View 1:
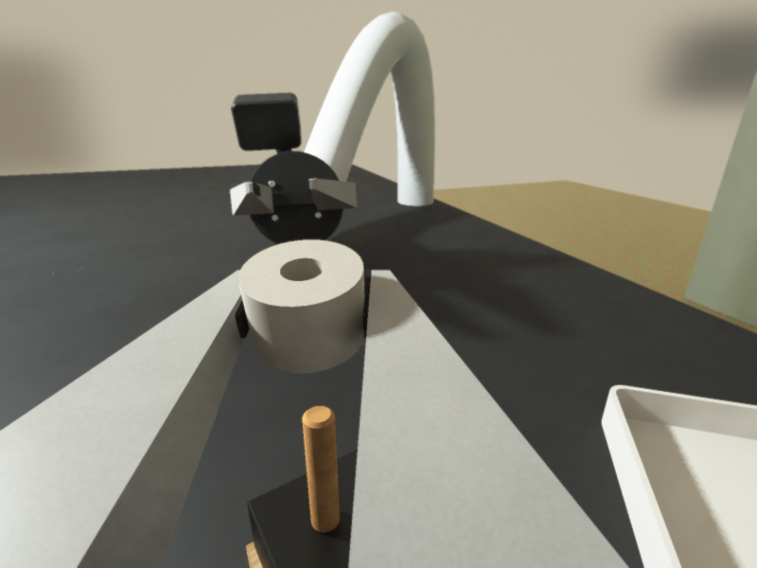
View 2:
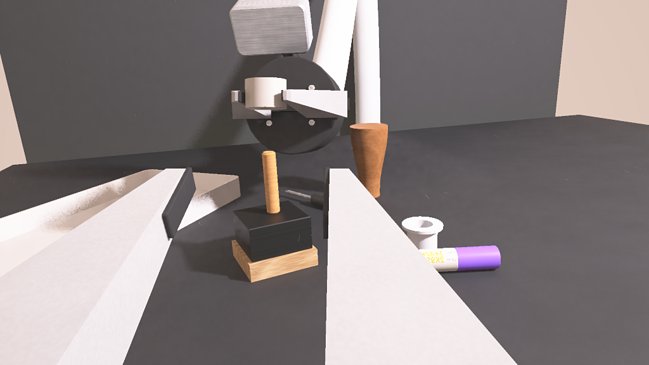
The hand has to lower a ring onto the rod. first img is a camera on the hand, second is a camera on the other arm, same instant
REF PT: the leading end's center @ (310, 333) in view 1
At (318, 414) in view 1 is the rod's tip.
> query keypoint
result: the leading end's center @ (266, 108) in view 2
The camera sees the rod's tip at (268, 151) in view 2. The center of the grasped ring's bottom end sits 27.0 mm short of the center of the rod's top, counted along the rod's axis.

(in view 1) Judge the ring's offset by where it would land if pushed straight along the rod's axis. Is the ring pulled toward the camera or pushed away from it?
pulled

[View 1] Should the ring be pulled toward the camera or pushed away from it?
pushed

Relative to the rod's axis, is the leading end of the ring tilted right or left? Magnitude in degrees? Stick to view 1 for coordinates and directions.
right, 3°

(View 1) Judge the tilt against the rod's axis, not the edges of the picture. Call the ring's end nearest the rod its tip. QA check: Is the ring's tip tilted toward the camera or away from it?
The tip is tilted 11° away from the camera.

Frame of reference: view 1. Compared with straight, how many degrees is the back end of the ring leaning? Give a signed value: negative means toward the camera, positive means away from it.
-11°
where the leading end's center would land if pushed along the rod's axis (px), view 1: (316, 424)
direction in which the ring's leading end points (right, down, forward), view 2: [0.01, 1.00, 0.10]
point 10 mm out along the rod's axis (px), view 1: (316, 383)

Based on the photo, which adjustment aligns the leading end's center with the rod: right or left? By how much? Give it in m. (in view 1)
right, 0.0006 m
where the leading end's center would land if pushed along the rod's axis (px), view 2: (269, 150)
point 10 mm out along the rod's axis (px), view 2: (267, 136)
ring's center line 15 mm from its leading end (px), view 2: (265, 84)

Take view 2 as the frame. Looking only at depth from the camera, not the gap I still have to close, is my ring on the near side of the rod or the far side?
It's on the far side.

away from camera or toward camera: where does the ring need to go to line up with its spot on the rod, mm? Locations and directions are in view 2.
toward camera, 3.8 mm

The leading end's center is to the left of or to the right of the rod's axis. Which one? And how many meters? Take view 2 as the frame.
right, 0.0009 m

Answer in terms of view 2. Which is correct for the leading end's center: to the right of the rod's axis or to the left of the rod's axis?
right
